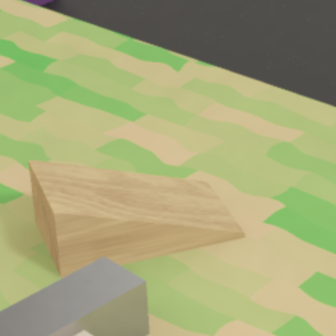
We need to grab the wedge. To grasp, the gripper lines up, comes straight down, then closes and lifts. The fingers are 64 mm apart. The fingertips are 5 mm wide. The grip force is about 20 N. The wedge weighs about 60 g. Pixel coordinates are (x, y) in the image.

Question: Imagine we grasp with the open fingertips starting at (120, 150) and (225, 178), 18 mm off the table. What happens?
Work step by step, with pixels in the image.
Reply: Way in: clear.
Between the pads: nothing. They close 7 mm short of it.
Answer: The fingers miss it, and close on air.
